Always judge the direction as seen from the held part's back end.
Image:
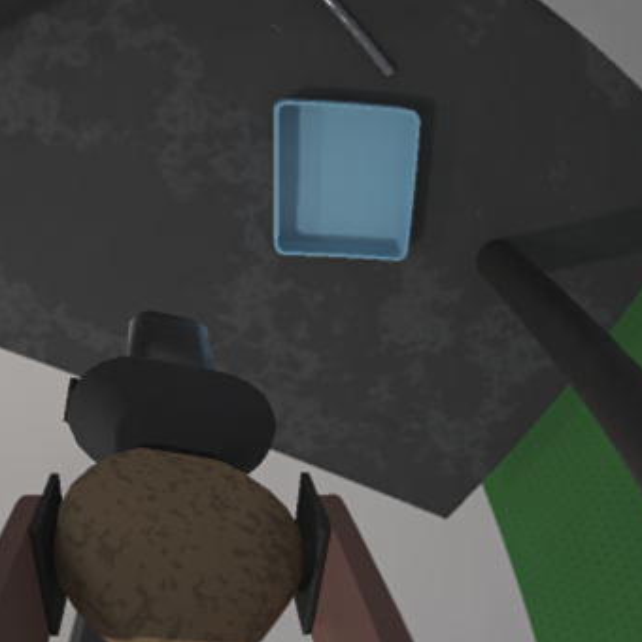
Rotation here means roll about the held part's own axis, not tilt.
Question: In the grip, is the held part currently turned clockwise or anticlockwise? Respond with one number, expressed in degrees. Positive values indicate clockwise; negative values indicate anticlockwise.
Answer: 14
